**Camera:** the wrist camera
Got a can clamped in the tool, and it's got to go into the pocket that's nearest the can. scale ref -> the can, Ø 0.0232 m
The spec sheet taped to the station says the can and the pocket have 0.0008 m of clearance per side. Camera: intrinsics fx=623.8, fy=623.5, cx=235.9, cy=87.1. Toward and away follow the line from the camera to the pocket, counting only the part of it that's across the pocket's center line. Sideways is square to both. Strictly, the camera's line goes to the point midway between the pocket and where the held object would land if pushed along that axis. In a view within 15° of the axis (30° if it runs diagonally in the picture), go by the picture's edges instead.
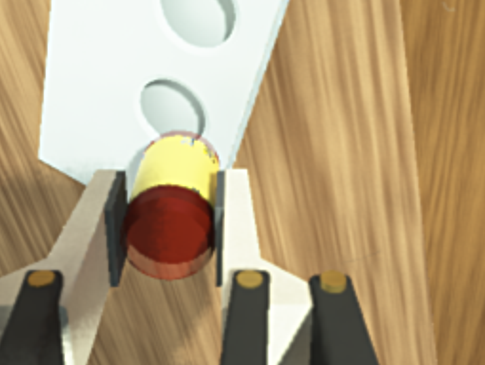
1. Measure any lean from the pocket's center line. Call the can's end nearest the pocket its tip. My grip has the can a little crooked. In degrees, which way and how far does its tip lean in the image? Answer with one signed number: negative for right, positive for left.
13°
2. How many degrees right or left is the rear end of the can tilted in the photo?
13° right.
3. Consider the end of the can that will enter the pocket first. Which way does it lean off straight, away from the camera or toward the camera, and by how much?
Away from the camera, 23°
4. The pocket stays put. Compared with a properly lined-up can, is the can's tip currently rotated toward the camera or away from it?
The tip is rotated 23° away from the camera.
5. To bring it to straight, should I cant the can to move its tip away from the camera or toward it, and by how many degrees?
Tip toward the camera, 23°
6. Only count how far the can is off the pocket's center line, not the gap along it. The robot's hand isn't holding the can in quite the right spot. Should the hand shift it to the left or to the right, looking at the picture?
It should shift it to the left.
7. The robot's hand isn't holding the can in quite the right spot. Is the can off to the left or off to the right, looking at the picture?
It's off to the right.
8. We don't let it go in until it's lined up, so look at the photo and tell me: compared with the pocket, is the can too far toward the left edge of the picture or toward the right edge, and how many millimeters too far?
Toward the right edge, 12.9 mm
